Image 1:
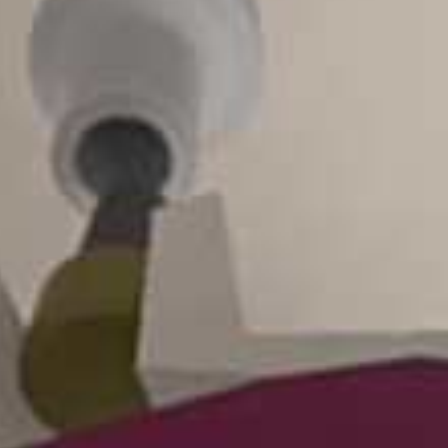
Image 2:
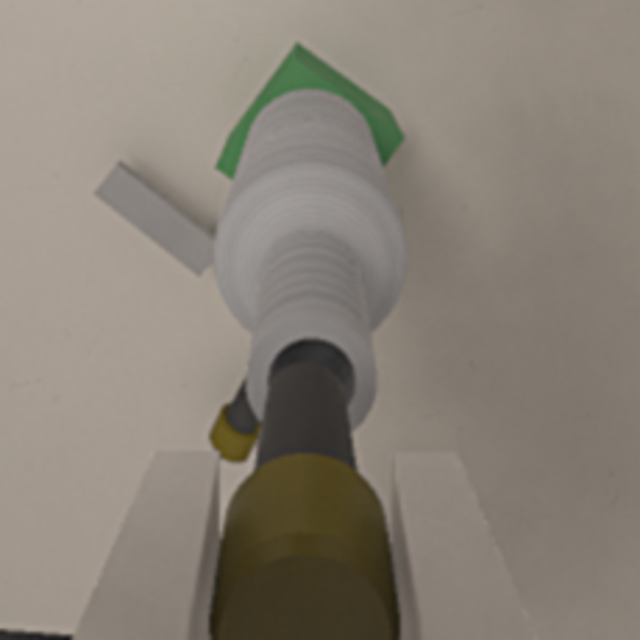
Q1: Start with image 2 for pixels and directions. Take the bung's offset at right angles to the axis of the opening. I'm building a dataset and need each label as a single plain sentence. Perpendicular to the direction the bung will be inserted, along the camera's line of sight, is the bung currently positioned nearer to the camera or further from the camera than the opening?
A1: It is positioned nearer to the camera.
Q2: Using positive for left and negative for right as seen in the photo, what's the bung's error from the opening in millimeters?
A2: +1 mm
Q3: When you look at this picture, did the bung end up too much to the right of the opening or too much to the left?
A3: left
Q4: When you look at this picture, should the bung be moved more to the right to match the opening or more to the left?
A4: right
